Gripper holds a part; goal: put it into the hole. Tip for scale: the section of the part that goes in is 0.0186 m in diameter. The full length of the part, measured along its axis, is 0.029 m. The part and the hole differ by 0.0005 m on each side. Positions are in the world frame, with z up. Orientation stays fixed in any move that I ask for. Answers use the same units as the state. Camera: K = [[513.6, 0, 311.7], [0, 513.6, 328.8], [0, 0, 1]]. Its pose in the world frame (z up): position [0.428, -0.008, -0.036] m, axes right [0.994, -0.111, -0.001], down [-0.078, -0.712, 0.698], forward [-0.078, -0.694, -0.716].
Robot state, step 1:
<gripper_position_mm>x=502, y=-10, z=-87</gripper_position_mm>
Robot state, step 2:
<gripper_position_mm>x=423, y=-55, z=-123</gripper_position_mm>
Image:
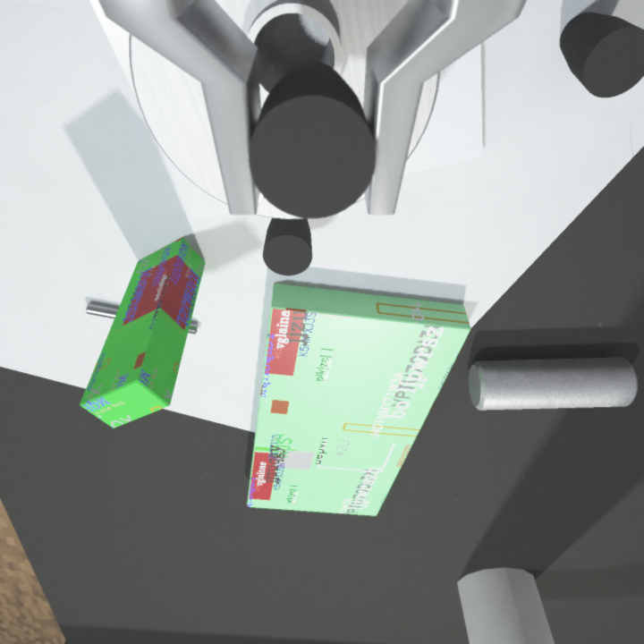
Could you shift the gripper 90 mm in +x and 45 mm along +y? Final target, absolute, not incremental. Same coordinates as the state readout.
x=513, y=-10, z=-123

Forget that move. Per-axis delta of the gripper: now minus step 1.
x=-79, y=-45, z=-36

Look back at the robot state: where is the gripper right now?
x=423, y=-55, z=-123

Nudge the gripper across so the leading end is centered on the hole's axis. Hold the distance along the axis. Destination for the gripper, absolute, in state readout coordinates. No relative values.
x=418, y=-55, z=-123
